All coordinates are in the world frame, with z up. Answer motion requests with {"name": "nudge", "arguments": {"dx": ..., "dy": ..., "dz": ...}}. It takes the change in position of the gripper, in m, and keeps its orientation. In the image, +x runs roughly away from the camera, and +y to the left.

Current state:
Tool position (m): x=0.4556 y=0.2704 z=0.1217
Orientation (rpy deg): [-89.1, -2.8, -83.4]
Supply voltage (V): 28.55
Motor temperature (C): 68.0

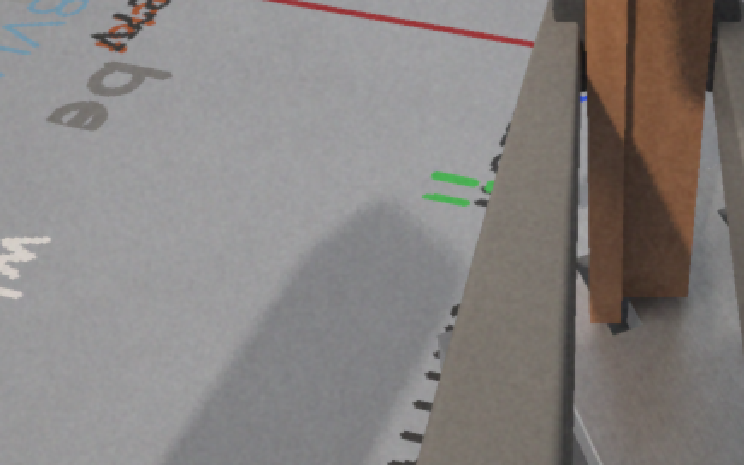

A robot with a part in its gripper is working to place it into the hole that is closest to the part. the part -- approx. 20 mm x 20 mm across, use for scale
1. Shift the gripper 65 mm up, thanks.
{"name": "nudge", "arguments": {"dx": 0.0000, "dy": 0.0000, "dz": 0.0650}}
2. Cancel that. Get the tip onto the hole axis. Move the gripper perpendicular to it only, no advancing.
{"name": "nudge", "arguments": {"dx": 0.0009, "dy": 0.0005, "dz": 0.0000}}
